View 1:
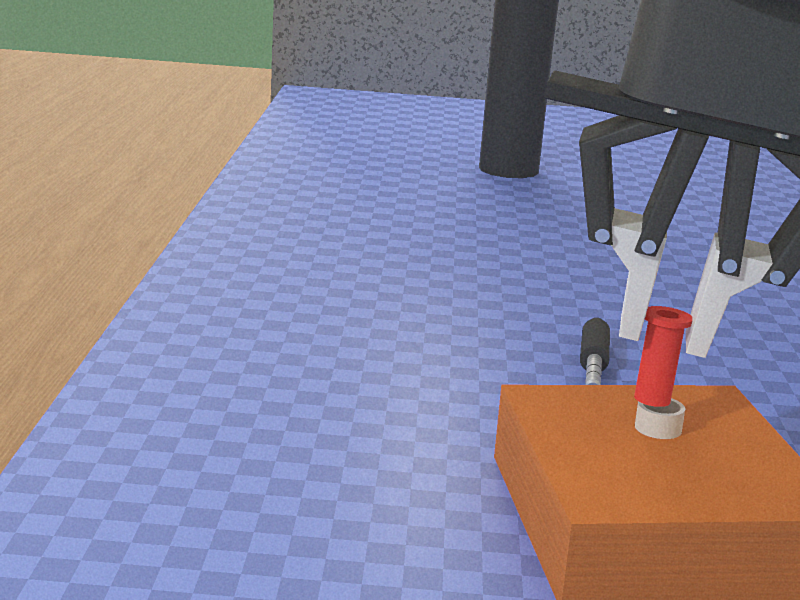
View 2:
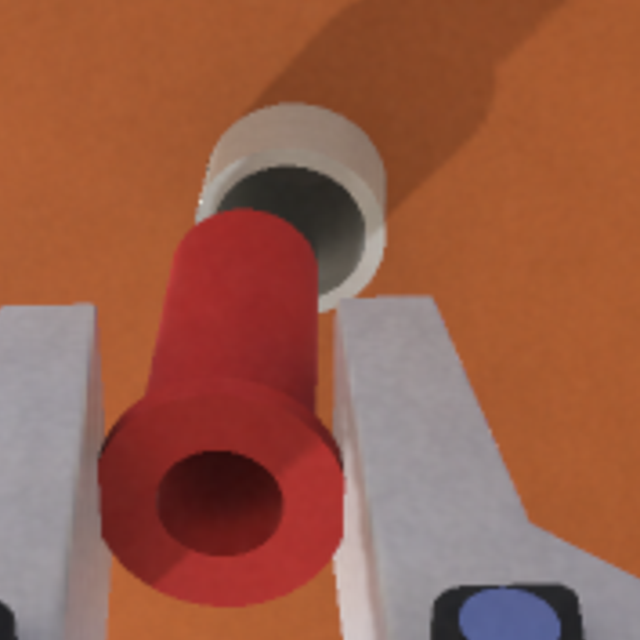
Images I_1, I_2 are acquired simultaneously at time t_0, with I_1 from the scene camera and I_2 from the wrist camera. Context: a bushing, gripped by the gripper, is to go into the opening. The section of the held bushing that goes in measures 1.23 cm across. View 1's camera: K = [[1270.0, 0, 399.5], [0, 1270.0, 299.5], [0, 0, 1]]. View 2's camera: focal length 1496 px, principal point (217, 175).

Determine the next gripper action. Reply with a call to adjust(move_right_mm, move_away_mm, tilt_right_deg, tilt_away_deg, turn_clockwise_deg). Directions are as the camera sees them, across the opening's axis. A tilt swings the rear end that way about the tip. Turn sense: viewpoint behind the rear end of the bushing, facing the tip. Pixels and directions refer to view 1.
adjust(3.4, 2.6, -2, -3, 0)
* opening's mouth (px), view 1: (661, 405)
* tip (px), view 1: (652, 399)
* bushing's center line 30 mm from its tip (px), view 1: (667, 316)
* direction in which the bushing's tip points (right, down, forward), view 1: [-0.11, 0.94, 0.31]
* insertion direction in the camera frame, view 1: [-0.07, 0.93, 0.35]
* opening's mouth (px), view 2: (289, 234)
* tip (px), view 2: (244, 276)
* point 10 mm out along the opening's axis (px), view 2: (281, 297)
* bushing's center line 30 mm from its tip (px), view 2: (220, 496)
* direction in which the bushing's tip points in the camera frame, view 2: [0.07, -0.41, 0.91]
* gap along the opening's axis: 0.0029 m
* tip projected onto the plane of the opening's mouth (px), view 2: (247, 258)
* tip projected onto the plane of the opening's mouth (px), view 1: (651, 407)
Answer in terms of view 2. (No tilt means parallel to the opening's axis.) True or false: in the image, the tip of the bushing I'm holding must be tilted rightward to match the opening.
True
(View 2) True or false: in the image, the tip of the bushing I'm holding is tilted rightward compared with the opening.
False
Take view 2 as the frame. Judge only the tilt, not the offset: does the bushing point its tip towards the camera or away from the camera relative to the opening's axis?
away
